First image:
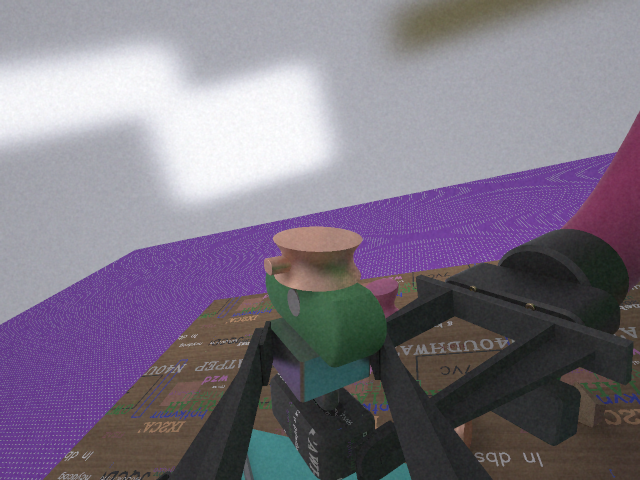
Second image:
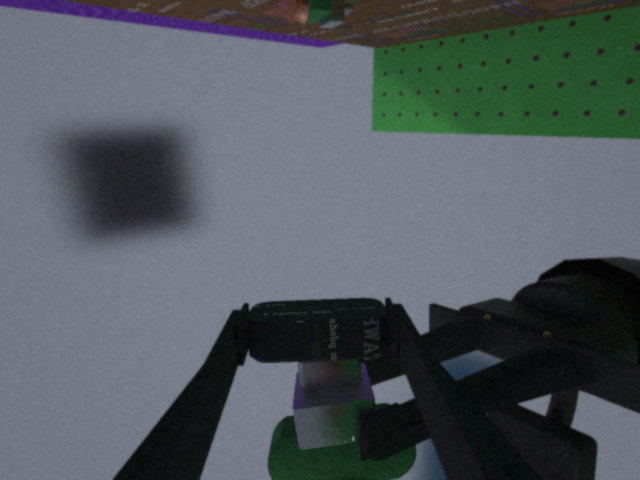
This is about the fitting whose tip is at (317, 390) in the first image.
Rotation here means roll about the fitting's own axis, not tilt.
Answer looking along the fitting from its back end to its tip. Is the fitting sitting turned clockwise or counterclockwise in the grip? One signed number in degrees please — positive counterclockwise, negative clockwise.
+28

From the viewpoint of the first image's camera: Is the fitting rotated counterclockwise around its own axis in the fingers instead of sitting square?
yes
